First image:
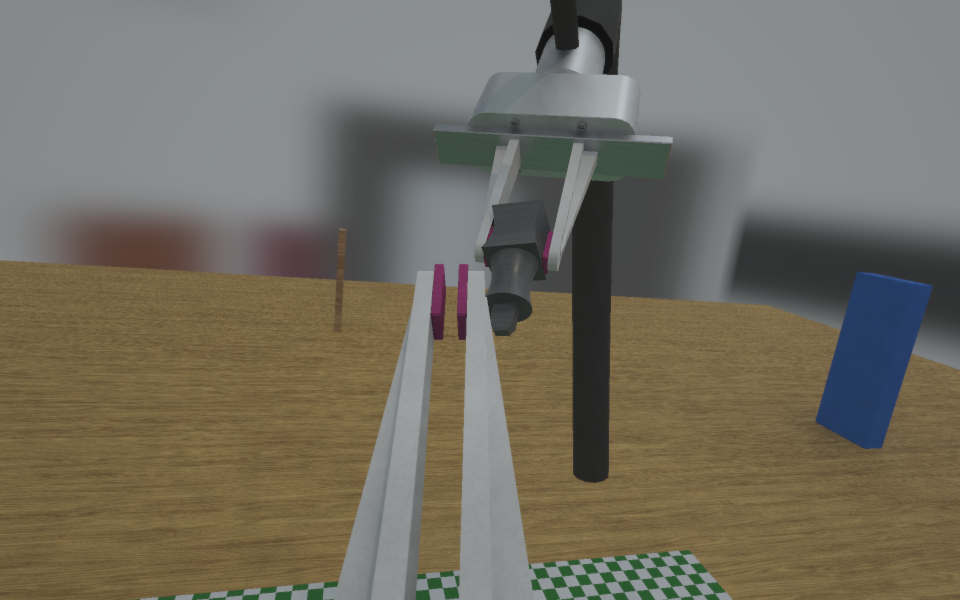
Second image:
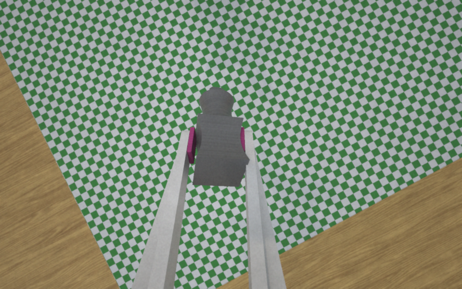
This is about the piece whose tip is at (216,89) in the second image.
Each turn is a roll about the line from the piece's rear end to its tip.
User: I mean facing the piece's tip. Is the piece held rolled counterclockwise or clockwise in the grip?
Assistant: counterclockwise

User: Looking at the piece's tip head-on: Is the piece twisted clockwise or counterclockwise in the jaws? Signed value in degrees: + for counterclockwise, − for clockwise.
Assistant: +11

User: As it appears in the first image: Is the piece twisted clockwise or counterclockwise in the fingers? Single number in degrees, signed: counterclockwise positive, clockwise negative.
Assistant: +11
